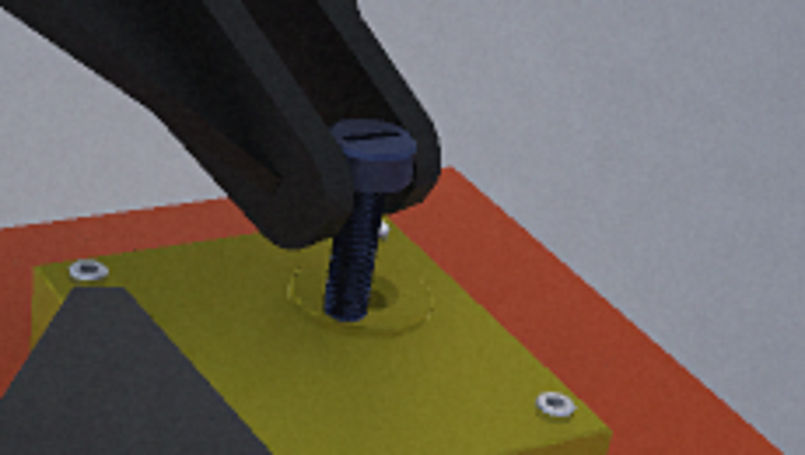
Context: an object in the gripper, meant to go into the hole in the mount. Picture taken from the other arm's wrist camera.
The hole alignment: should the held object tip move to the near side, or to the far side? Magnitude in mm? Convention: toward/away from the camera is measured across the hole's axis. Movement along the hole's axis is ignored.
far side, 10 mm
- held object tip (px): [344, 311]
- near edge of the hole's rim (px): [359, 304]
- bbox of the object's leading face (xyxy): [322, 300, 366, 323]
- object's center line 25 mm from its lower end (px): [371, 137]
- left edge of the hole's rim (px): [334, 286]
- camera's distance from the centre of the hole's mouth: 25.8 cm
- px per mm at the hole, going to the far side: 3.7
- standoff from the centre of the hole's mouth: 2 mm
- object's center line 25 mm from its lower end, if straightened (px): [370, 138]
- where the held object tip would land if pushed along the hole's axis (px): [342, 325]
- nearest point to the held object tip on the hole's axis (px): [363, 276]
